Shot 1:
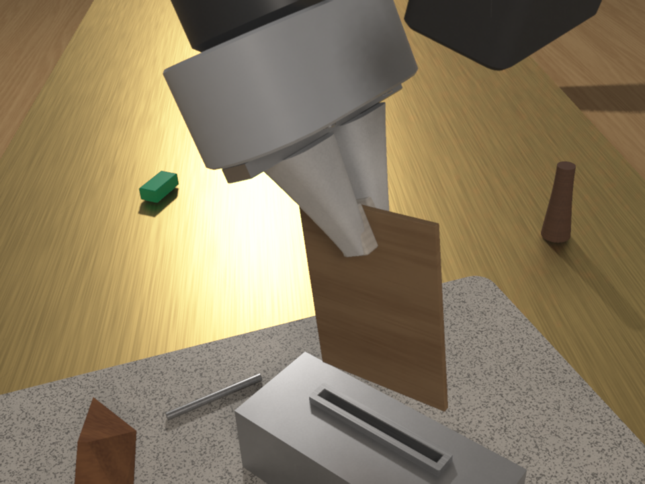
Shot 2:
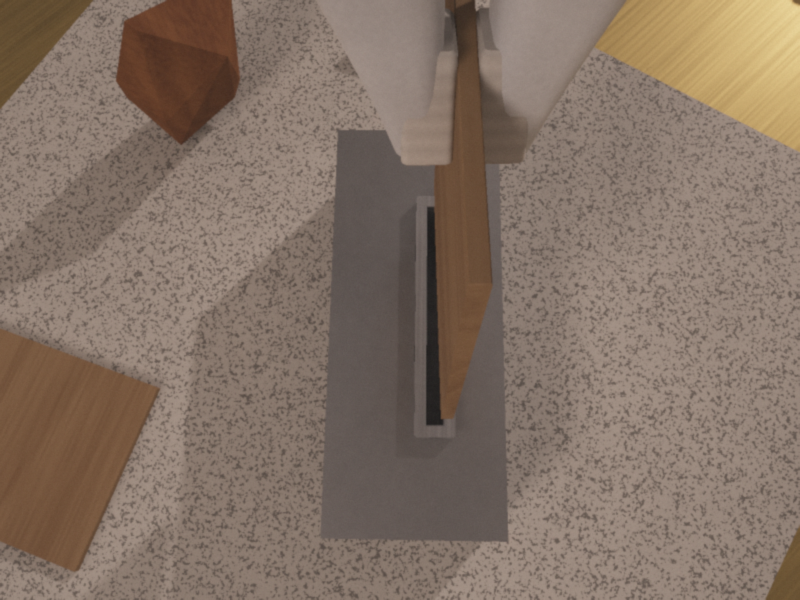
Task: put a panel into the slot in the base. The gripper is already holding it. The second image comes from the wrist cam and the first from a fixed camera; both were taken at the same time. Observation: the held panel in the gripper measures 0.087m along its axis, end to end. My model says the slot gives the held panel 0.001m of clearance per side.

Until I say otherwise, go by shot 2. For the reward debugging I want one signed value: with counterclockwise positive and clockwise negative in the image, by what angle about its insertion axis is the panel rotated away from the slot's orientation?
2°
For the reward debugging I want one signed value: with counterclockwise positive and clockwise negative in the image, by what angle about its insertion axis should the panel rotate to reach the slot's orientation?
-2°
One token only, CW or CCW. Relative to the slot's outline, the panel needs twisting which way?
CW
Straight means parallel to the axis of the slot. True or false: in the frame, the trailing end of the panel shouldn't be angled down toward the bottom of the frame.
False
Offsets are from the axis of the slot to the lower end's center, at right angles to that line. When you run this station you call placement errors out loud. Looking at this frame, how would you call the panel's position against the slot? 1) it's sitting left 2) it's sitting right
2
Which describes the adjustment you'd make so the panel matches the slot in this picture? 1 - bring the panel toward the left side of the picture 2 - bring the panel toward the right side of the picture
1
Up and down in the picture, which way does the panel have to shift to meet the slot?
Up
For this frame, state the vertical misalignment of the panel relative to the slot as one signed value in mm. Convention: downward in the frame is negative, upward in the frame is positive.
-2 mm
